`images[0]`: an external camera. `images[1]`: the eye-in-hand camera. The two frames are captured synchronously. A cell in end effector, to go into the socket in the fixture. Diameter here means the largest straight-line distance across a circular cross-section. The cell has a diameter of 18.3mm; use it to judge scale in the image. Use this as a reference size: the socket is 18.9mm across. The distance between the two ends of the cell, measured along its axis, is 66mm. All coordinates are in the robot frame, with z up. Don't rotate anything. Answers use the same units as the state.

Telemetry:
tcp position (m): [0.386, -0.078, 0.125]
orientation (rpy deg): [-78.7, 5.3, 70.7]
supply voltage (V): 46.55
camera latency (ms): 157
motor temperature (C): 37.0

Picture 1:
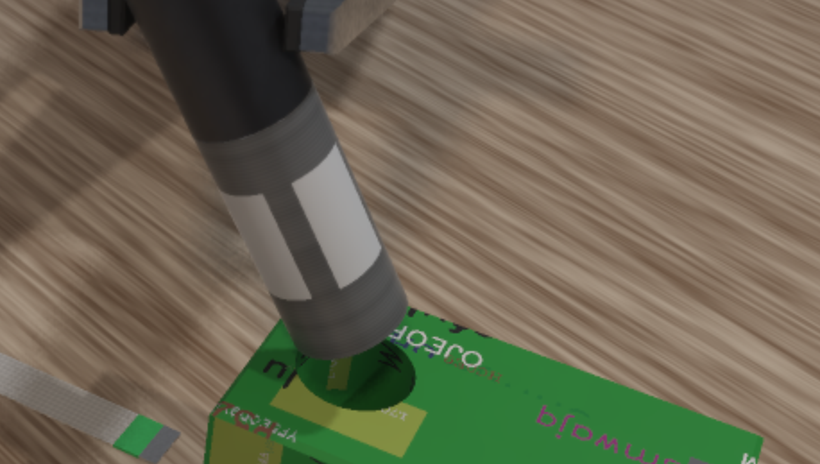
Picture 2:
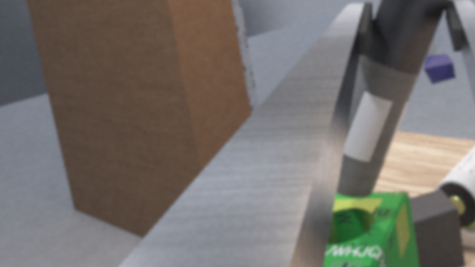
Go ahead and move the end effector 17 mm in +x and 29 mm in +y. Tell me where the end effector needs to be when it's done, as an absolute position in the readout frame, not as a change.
[0.403, -0.049, 0.125]
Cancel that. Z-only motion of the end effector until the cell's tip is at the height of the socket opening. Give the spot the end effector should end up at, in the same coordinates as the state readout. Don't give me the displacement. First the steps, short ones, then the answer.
Now at [0.386, -0.078, 0.125]
Move by [0.000, 0.000, -0.012]
x: 0.386 + 0.000 = 0.386
y: -0.078 + 0.000 = -0.078
z: 0.125 - 0.012 = 0.113
So: [0.386, -0.078, 0.113]
